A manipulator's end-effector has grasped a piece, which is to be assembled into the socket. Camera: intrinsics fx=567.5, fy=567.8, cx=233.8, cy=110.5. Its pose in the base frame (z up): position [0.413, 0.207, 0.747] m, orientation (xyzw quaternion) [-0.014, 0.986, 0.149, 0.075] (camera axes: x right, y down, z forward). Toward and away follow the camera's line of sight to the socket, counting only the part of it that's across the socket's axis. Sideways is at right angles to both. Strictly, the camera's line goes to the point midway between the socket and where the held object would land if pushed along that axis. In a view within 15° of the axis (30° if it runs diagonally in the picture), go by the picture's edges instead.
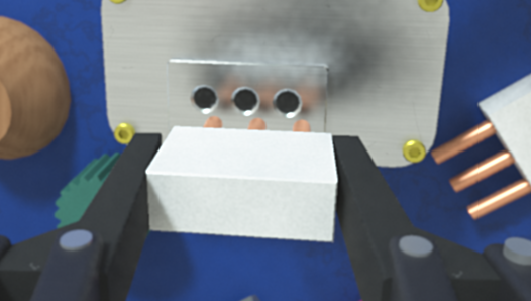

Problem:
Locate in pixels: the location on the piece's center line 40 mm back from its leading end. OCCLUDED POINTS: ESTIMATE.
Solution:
(243, 190)

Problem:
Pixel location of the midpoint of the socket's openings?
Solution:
(245, 101)

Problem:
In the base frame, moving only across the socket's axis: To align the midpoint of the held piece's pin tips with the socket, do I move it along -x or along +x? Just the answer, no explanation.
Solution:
+x

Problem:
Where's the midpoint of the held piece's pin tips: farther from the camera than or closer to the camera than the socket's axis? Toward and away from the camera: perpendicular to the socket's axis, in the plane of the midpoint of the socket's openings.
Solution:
farther

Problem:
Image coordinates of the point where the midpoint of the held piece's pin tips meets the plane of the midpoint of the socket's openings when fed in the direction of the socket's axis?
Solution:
(261, 116)

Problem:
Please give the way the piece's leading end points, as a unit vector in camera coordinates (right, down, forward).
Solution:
[0.11, -0.31, 0.94]

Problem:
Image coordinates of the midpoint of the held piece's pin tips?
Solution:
(257, 126)

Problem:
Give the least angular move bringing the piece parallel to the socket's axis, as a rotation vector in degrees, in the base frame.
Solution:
[1, 2, 0]

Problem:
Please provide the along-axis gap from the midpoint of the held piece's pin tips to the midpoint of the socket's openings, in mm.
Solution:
8.7 mm

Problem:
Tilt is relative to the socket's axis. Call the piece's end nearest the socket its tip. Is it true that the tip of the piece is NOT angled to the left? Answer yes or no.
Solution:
no

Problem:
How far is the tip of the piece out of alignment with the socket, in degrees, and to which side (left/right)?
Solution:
2 degrees, left

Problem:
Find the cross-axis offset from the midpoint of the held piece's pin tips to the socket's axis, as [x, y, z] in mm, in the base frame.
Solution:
[4.6, -4.5, 0.0]

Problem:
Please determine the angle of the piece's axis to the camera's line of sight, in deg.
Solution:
20 degrees

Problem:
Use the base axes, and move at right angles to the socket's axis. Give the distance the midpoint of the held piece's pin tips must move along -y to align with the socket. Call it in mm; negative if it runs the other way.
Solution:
4.5

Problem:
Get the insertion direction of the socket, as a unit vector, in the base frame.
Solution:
[0.00, 0.00, -1.00]
